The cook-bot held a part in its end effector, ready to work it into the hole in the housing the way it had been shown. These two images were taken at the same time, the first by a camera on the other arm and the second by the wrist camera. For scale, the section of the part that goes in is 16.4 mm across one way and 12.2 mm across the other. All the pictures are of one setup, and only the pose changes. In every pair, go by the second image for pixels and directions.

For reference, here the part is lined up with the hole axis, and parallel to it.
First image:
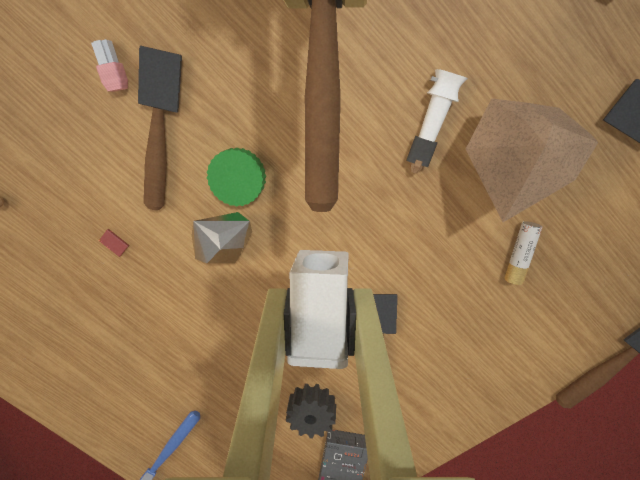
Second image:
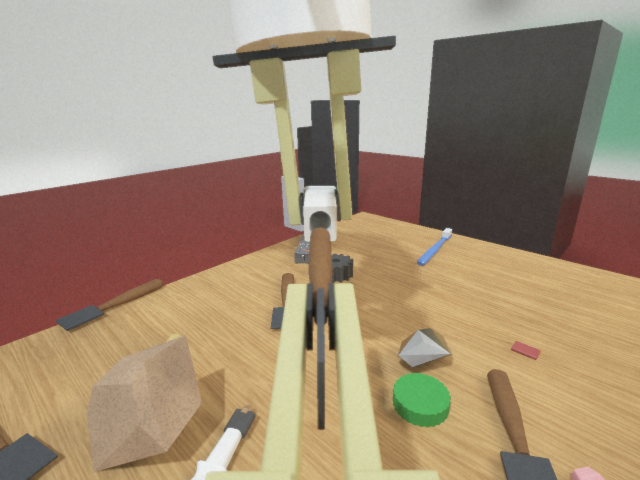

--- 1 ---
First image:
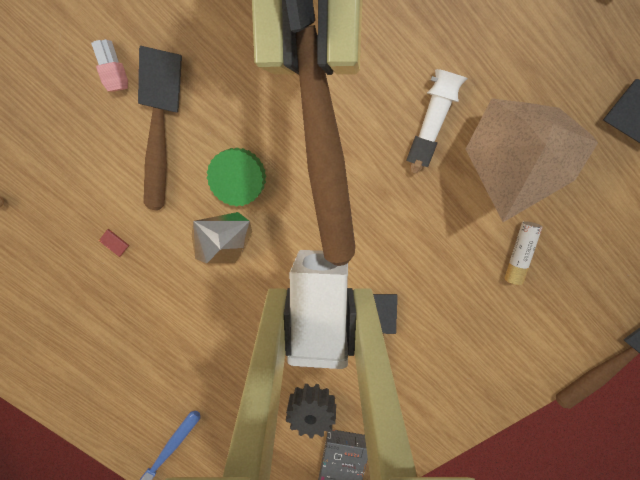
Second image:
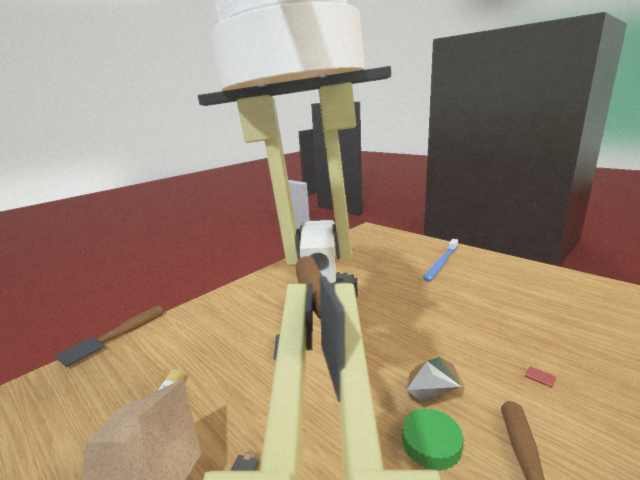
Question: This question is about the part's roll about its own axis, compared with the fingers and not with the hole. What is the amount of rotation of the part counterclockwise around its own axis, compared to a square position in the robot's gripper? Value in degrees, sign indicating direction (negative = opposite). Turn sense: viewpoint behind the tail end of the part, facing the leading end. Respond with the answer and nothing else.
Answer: 1

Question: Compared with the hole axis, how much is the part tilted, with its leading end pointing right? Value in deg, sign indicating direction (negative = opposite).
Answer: -7

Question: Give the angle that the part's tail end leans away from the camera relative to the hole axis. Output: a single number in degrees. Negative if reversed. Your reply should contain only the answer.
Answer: -16

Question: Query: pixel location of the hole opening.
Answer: (318, 265)

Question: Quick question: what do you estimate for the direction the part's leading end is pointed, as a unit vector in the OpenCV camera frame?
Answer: [-0.13, -0.15, 0.98]

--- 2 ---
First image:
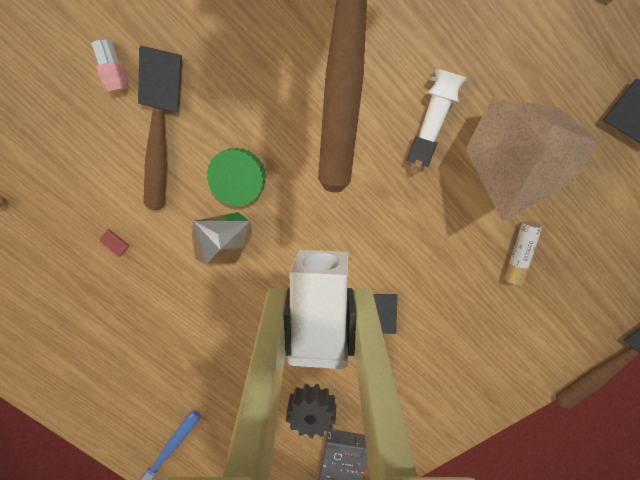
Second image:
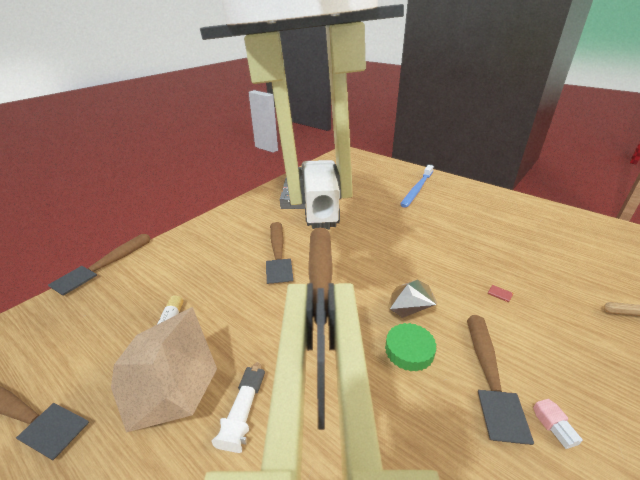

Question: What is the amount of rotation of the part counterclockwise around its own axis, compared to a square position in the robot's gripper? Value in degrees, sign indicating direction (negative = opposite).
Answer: 0

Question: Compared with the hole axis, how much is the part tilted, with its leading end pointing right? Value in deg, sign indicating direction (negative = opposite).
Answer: 3

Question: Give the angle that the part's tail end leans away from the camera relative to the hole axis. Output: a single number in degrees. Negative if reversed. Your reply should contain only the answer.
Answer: -14

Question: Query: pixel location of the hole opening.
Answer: (322, 206)

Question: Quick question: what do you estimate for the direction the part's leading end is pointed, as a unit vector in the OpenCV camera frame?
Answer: [0.00, -0.42, 0.91]
